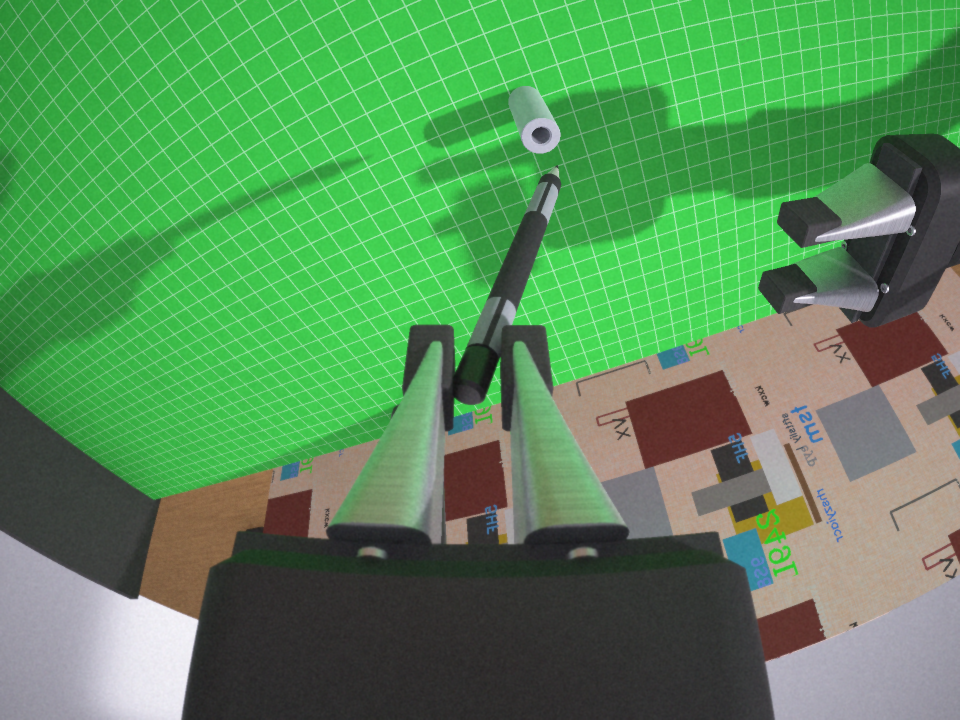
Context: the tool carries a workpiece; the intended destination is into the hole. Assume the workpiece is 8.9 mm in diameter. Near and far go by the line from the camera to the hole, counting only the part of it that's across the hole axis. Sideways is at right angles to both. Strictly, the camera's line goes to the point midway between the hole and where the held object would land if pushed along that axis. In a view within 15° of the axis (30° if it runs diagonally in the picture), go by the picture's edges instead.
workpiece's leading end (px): (557, 166)
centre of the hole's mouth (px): (541, 136)
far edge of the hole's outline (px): (544, 143)
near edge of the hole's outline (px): (537, 128)
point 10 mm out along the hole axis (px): (544, 144)
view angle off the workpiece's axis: 25 deg
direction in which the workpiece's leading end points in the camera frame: [0.27, -0.68, 0.68]
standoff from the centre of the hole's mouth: 42 mm
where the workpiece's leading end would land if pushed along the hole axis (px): (540, 130)

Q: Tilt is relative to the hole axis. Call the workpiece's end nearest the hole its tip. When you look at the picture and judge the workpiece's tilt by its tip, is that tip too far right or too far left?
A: The tip is too far right.

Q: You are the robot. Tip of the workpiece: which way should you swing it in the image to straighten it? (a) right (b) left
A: b

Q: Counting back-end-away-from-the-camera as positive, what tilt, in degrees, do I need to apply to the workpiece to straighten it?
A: 10 degrees

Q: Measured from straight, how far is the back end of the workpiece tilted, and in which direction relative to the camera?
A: 10°, toward the camera

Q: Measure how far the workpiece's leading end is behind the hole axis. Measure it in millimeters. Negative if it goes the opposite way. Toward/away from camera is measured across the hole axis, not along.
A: -3

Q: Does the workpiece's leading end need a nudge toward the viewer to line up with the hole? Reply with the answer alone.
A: no
